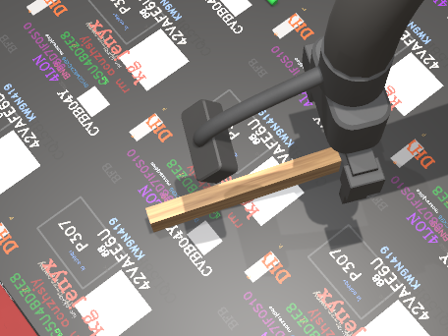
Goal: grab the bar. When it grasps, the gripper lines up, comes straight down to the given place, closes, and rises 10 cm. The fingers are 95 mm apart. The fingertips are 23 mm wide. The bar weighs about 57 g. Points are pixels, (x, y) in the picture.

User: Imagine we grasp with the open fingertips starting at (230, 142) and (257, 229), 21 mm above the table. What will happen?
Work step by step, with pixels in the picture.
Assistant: Way in: clear.
The fingers overlap it by 8 mm from their tips.
Width at the pads: 17 mm
Once gripped, the pads press on it head-on.
Weight: about 57 g
Center of mass: (244, 189), 0 mm horizontally from the middle of where it's gripped
The pads can hold that.
Answer: It's held firmly, and lifts cleanly.
